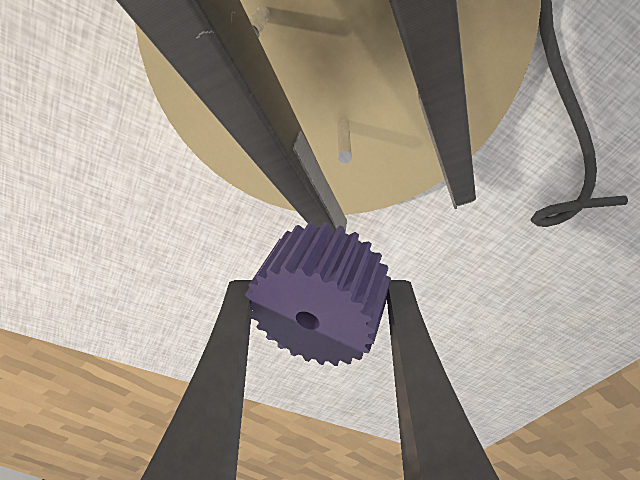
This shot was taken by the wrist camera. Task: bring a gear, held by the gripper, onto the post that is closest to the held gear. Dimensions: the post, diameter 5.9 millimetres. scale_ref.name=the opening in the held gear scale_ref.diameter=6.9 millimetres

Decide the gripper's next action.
Tilt the gear's rear end 18 degrees right, pivoting on its leading end. Move the gear 6.4 mm right and 2.4 mm toward the camera. Then guide it straight on.
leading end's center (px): (330, 272)
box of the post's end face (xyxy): [338, 151, 351, 163]
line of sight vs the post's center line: 28 degrees
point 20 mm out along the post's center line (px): (346, 181)
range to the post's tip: 18.3 cm
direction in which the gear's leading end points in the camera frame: [0.33, -0.59, 0.74]
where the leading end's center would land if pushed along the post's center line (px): (330, 162)
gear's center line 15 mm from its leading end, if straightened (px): (330, 309)
